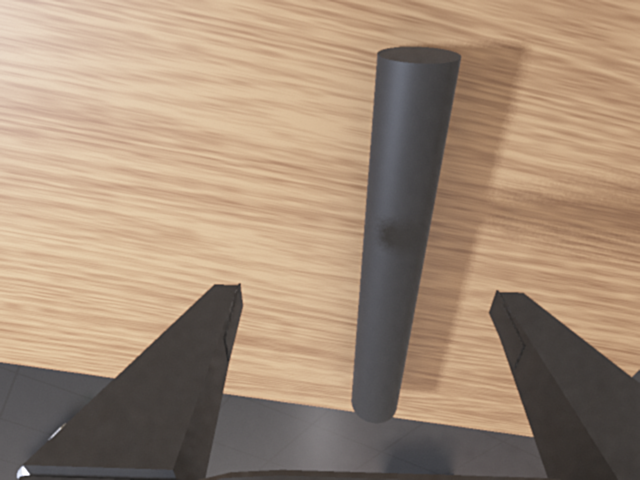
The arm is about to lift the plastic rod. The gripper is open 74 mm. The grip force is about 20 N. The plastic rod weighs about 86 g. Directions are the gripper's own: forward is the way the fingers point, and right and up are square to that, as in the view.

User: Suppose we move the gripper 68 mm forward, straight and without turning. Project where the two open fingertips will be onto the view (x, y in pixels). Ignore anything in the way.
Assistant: (269, 187) and (442, 191)

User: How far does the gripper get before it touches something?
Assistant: About 62 mm

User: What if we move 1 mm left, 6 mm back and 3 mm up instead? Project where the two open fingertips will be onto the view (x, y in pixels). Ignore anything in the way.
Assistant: (232, 300) and (496, 307)

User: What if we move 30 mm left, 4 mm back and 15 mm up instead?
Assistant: (121, 260) and (397, 267)
